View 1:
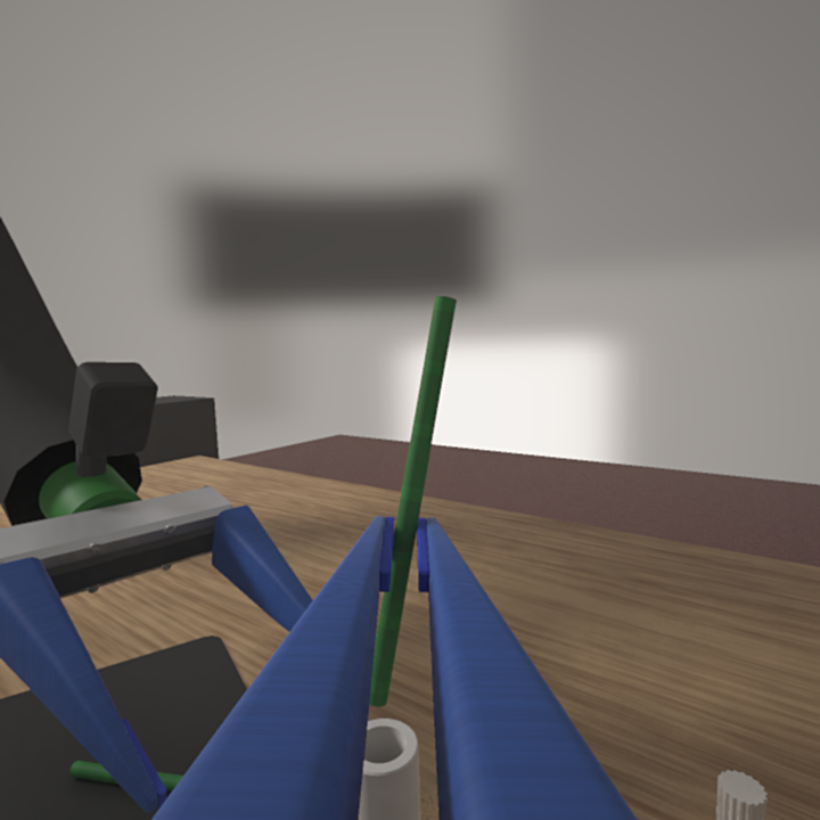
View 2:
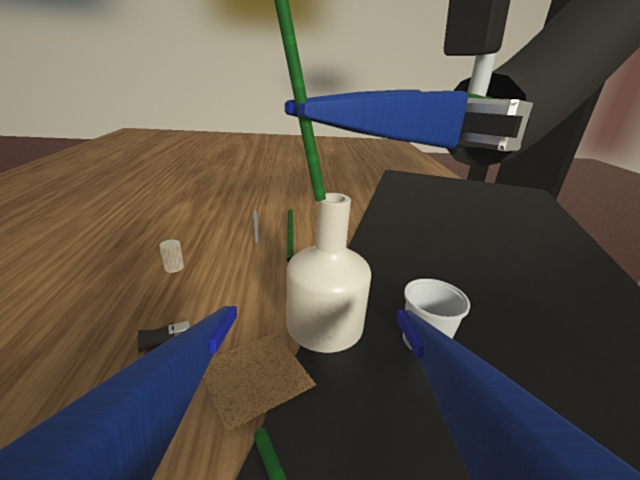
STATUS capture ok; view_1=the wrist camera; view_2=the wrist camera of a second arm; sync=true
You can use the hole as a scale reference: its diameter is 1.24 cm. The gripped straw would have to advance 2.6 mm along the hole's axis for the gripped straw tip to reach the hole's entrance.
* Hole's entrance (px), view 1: (381, 743)
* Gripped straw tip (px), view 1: (376, 700)
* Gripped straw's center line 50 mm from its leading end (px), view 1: (407, 519)
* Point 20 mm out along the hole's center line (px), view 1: (378, 669)
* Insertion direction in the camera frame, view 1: [0.03, 0.99, 0.12]
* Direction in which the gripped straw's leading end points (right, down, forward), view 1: [-0.17, 0.98, -0.02]
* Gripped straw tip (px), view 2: (320, 199)
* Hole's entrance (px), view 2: (334, 198)
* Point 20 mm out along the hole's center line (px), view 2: (337, 163)
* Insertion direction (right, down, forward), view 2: [-0.05, 0.88, 0.47]
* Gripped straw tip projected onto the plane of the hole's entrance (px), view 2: (320, 203)
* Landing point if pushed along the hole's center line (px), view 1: (376, 709)
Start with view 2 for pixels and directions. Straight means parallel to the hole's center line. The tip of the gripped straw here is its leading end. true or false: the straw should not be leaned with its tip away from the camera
false
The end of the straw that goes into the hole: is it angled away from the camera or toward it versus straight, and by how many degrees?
Toward the camera, 3°
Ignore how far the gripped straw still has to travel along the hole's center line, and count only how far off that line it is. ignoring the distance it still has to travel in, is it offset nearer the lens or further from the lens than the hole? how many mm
nearer the lens, 10.0 mm
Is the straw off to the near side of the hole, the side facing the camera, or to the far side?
near
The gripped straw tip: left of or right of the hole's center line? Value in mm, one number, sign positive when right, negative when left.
-7.8
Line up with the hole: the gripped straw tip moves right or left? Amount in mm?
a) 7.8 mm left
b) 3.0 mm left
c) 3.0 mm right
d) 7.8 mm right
d
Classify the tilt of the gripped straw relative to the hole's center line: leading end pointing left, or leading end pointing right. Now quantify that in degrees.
Right, 14°
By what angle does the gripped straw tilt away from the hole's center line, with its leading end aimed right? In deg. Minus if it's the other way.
14
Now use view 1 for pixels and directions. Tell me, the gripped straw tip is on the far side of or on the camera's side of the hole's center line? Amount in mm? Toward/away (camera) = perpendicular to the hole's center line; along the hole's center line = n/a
Far side, 12.7 mm
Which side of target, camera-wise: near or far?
Far.
